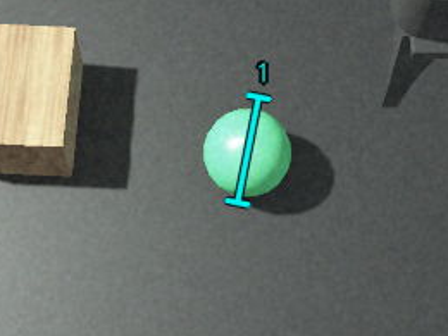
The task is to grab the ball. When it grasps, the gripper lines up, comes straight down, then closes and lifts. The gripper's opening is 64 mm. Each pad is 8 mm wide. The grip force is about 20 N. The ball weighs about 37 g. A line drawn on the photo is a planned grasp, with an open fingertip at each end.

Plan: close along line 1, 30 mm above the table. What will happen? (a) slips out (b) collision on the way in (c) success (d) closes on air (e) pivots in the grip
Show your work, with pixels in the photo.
Open fingertips: [237, 202] and [258, 97]
Way in: clear.
The fingers overlap it by 19 mm from their tips.
Width at the pads: 47 mm
Once gripped, the pads press on it about 10° from head-on.
Weight: about 37 g
Center of mass: [247, 152], 1 mm horizontally from the middle of where it's gripped
The pads can hold that.
Answer: c
